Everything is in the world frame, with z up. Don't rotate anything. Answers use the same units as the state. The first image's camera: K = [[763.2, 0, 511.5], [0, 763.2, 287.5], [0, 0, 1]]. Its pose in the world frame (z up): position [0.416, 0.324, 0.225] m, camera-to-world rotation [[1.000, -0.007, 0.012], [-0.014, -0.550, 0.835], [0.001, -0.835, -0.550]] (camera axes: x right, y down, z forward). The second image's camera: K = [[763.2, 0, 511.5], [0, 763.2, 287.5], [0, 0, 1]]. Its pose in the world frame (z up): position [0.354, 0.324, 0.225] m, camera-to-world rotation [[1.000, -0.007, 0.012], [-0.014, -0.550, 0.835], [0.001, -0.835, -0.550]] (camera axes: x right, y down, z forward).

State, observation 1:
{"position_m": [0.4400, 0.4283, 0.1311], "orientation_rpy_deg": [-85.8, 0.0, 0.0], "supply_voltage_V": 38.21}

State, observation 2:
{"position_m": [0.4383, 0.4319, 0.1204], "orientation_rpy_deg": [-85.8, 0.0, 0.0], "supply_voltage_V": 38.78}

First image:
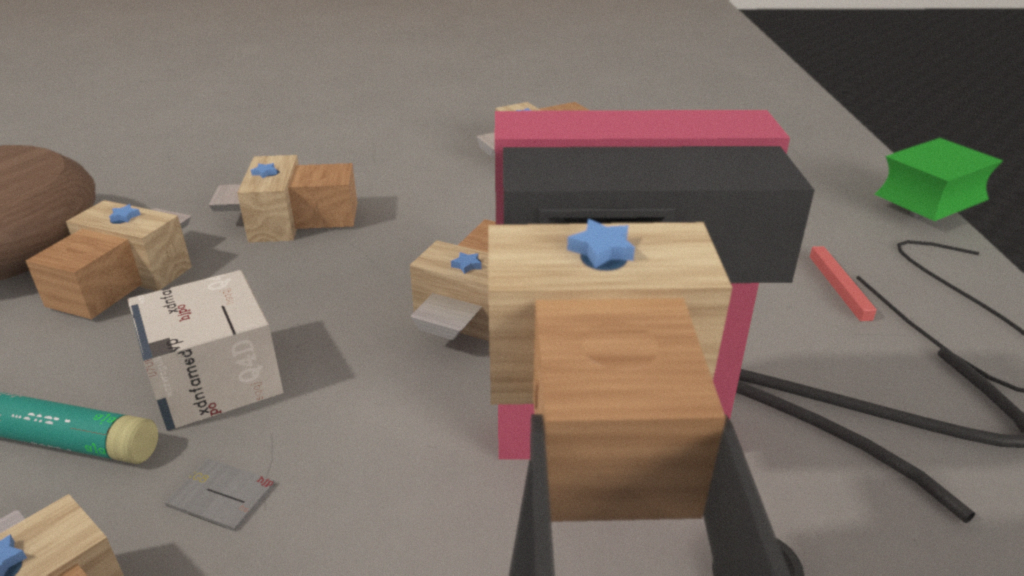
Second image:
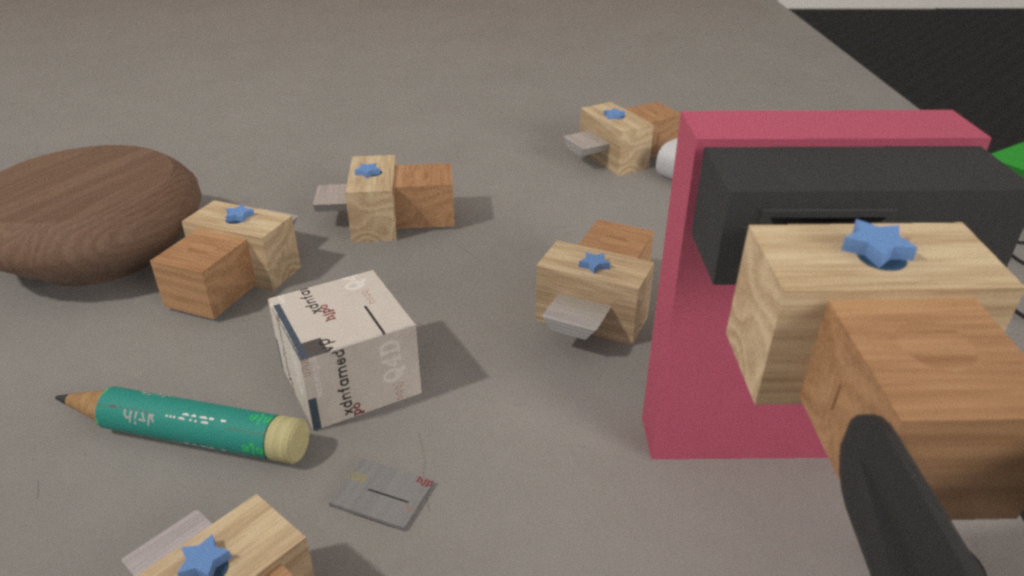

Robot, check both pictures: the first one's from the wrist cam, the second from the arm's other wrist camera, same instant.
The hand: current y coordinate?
0.4319

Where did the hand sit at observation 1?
[0.4400, 0.4283, 0.1311]

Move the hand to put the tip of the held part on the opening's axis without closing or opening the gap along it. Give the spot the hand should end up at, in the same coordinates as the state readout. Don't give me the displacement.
[0.4452, 0.4319, 0.1176]

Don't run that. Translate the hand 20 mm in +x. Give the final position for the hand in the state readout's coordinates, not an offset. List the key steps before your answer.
Now at [0.4383, 0.4319, 0.1204]
Move by [0.0200, 0.0000, 0.0000]
x: 0.4383 + 0.0200 = 0.4583
y: 0.4319 + 0.0000 = 0.4319
z: 0.1204 + 0.0000 = 0.1204
Answer: [0.4583, 0.4319, 0.1204]
